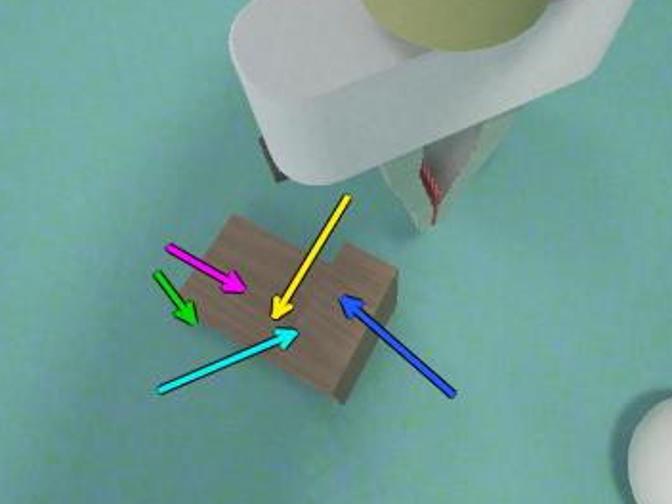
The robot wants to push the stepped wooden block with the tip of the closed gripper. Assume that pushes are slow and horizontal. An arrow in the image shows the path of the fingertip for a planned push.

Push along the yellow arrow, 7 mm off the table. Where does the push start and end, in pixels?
From (347, 197) to (275, 315)

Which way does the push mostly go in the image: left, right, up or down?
down

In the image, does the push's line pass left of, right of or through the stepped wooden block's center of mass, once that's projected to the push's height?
Left of it

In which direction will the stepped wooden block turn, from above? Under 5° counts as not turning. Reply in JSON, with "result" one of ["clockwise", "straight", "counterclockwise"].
{"result": "counterclockwise"}
